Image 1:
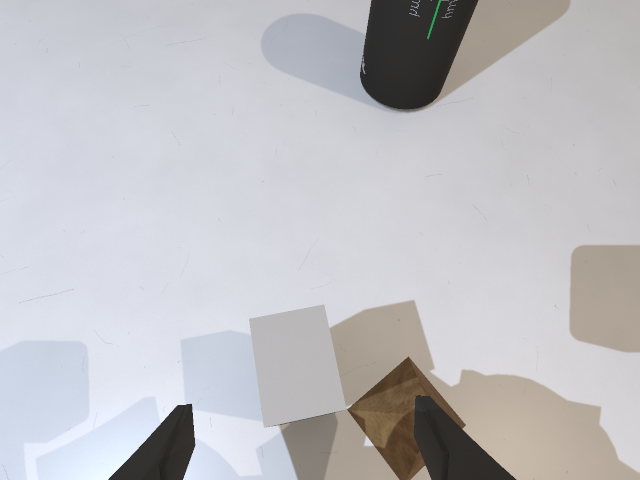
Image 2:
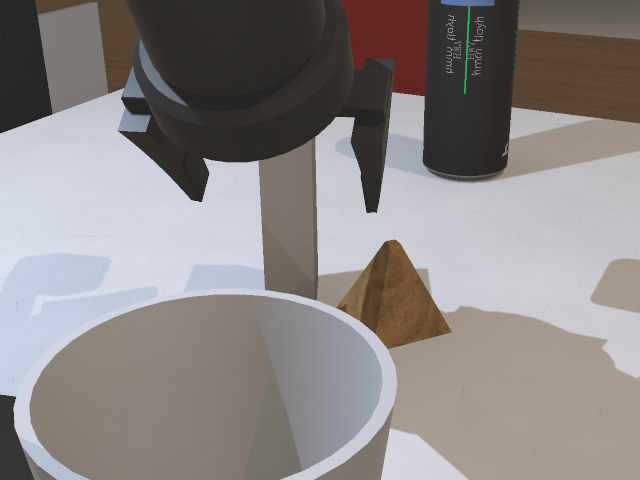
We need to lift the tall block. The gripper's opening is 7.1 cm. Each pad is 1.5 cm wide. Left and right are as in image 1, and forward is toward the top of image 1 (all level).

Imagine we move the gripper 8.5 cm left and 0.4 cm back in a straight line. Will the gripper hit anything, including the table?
Yes.
